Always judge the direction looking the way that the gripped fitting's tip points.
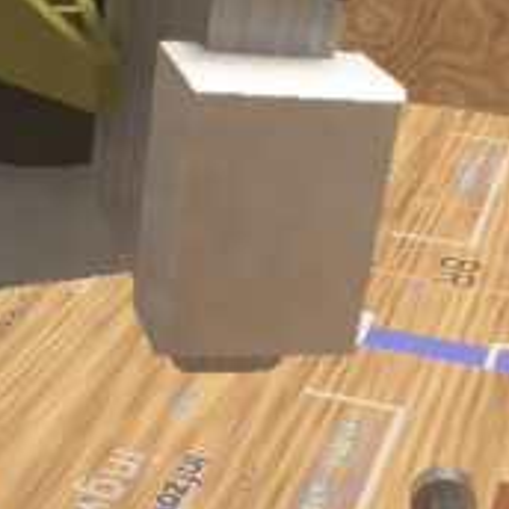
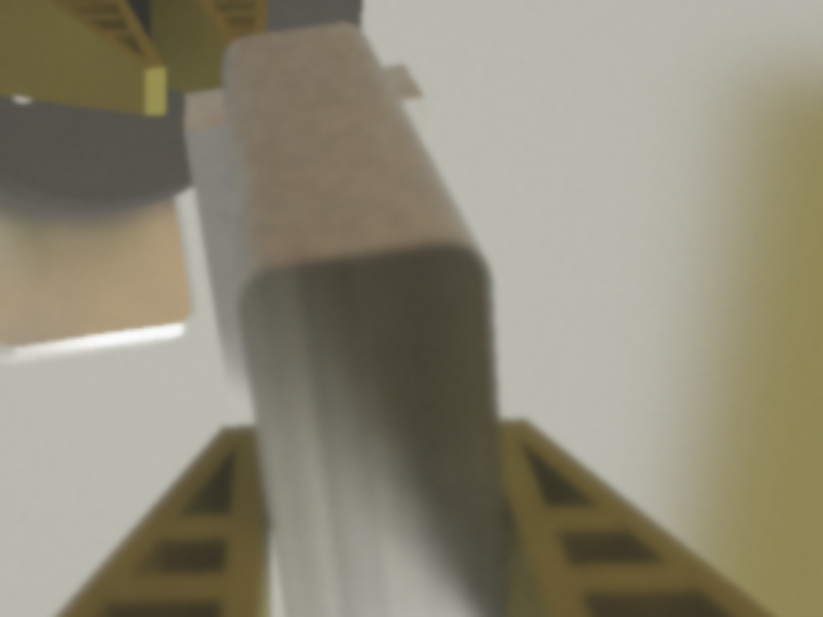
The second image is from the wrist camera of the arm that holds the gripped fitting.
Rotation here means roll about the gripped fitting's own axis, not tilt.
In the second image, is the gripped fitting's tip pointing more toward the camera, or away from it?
Away

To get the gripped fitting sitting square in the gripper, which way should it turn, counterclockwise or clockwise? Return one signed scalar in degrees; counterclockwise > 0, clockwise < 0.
-5
